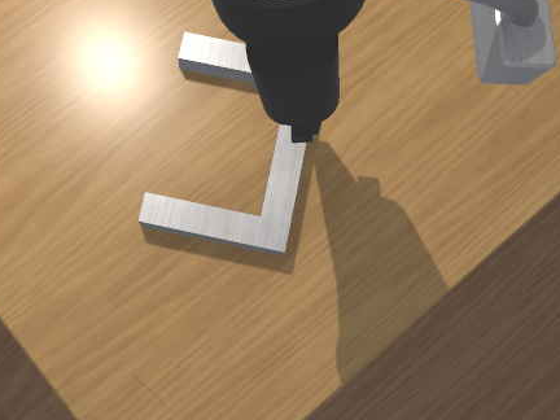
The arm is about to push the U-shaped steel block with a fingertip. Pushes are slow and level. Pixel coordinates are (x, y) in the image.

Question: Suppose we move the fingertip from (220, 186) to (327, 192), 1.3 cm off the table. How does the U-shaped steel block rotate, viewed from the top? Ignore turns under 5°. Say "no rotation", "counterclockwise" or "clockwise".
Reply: counterclockwise
